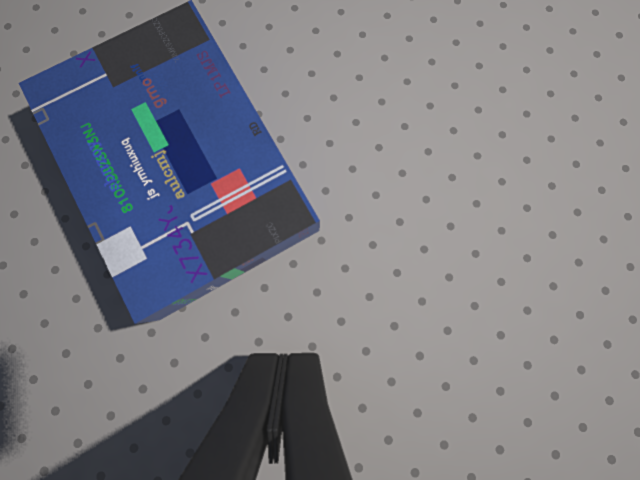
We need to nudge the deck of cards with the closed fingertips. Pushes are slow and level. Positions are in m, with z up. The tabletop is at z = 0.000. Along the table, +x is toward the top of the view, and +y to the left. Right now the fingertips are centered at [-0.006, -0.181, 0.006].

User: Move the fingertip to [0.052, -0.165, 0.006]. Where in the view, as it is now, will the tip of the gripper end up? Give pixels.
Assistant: [239, 186]

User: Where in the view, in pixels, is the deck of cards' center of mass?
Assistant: [175, 160]

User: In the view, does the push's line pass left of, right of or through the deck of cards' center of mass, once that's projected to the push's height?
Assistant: Right of it

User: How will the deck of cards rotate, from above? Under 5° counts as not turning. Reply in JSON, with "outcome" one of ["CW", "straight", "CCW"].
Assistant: {"outcome": "CCW"}

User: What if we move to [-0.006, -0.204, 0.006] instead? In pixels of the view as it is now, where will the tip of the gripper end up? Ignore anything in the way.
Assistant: [357, 366]
